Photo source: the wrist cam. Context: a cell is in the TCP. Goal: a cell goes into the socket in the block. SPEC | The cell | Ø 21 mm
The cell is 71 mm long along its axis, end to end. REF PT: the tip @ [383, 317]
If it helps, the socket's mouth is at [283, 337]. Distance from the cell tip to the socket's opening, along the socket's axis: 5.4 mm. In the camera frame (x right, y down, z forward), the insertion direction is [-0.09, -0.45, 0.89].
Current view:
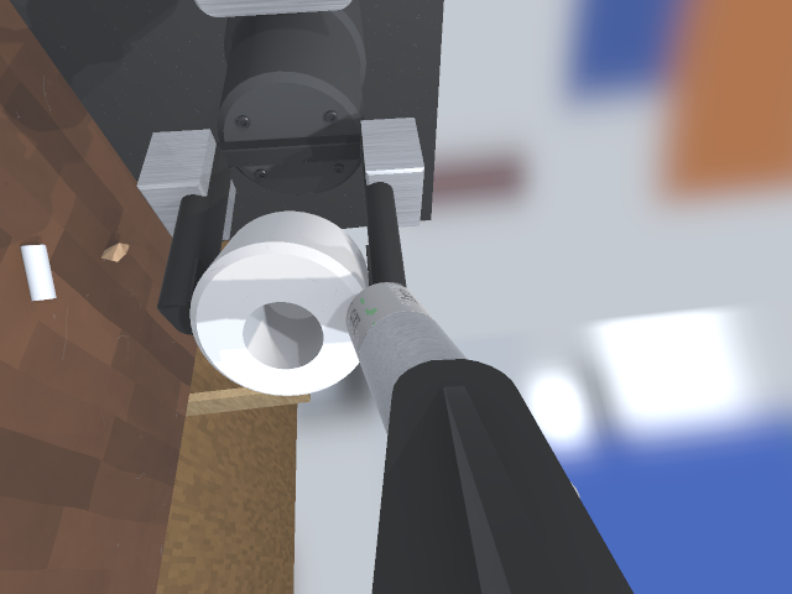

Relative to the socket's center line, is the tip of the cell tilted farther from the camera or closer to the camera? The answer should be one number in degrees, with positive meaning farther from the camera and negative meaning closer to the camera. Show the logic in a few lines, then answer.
Tip at [383, 317]
20 mm back along its center line: [403, 352]
If it were straight, that would be at [388, 358]
The difference has a component of 6.7 px closer to the camera
At about 3.56 px/mm, that's 6.7 / 3.56 = 1.9 mm
Its rear end leans asin(1.9 / 20) = 5° that way, so its tip points farther from the camera
Answer: 5

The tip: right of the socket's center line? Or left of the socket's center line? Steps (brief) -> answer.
Tip at [383, 317], socket at [283, 337]
Gap along the axis ≈ 5.4 mm
Pushed straight in, it lands at [381, 308]
Its miss has a component of 95.4 px right
Scale that way ≈ 3.46 px/mm
Offset = 95.4 / 3.46 = 27.6 mm
Answer: Right

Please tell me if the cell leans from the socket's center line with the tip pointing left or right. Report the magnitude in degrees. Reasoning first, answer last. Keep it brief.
Tip at [383, 317]
20 mm back along its center line: [403, 352]
If it were straight, that would be at [388, 358]
The difference has a component of 14.2 px right
At about 4.18 px/mm, that's 14.2 / 4.18 = 3.4 mm
Its rear end leans asin(3.4 / 20) = 10° that way, so its tip points left
Answer: 10 deg left

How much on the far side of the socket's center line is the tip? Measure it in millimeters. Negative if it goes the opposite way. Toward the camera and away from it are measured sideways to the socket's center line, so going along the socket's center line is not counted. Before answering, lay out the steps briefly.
Tip at [383, 317], socket at [283, 337]
Gap along the axis ≈ 5.4 mm
Pushed straight in, it lands at [381, 308]
Its miss has a component of 36.3 px closer to the camera
Scale that way ≈ 2.97 px/mm
Offset = 36.3 / 2.97 = 12.2 mm
Answer: -12.2
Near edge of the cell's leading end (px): [387, 281]
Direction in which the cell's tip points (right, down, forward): [-0.27, -0.37, 0.89]
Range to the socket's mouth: 12.8 cm
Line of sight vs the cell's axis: 29 deg
